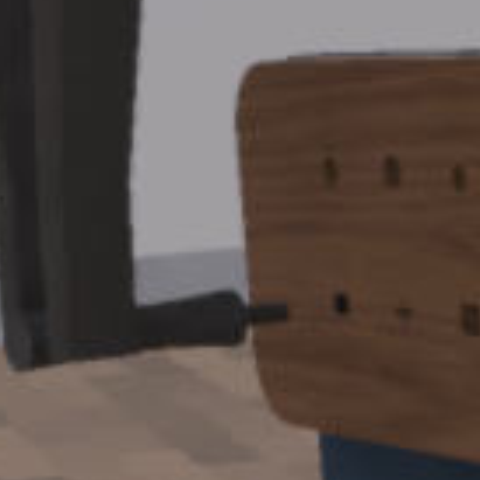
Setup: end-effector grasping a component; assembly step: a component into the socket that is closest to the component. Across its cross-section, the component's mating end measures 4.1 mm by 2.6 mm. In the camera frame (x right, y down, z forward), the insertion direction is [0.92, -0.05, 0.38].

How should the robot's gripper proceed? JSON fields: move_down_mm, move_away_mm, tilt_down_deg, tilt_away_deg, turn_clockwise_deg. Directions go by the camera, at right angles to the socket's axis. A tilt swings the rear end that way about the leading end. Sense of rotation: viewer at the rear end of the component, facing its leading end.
{"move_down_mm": 0.0, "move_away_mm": 0.0, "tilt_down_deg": 0, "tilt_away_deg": 0, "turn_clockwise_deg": 0}

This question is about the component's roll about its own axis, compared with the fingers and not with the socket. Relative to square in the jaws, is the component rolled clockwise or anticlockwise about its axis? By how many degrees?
Can't tell exactly from this view: probably between 22° clockwise and 32° anticlockwise. A closer look or another angle would help.

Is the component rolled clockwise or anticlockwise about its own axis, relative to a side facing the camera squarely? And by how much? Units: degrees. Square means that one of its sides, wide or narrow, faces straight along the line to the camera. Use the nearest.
Hard to tell from this view: probably between 49° clockwise and 4° anticlockwise. A closer look or another angle would help.

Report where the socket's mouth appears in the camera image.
(341, 304)

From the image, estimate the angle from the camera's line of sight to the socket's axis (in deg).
65

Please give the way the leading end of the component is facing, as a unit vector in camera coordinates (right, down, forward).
[0.92, -0.05, 0.38]

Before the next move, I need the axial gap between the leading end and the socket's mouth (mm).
9

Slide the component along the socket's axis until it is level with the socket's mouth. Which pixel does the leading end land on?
(341, 304)

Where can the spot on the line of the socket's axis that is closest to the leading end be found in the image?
(283, 311)
